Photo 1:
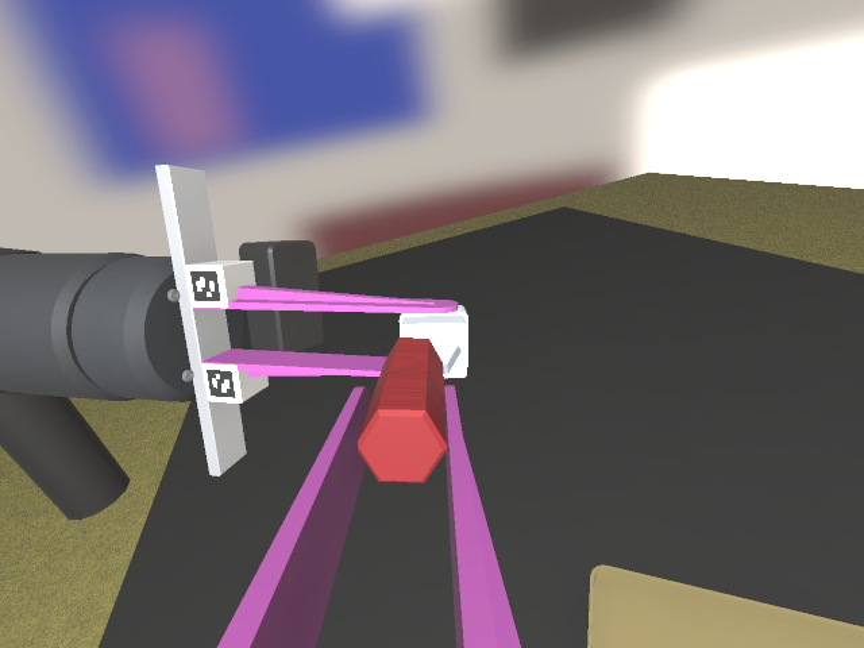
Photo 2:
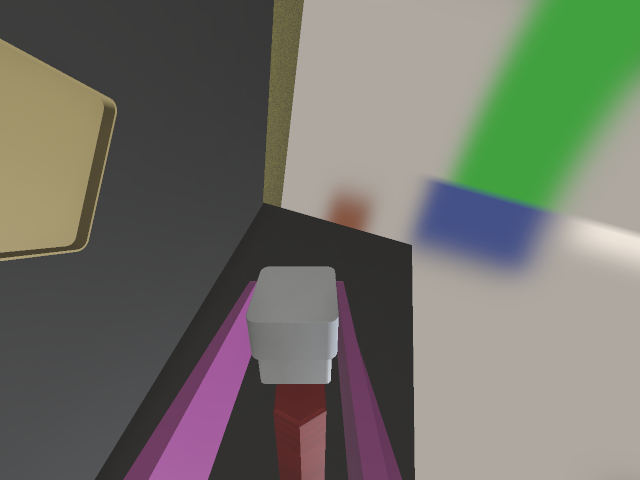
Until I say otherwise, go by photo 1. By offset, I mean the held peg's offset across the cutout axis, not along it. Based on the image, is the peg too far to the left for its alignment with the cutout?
Yes
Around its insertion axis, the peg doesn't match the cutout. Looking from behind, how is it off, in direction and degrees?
Clockwise by 2°
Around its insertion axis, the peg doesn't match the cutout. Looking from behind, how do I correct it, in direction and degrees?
Counter-clockwise by 2°
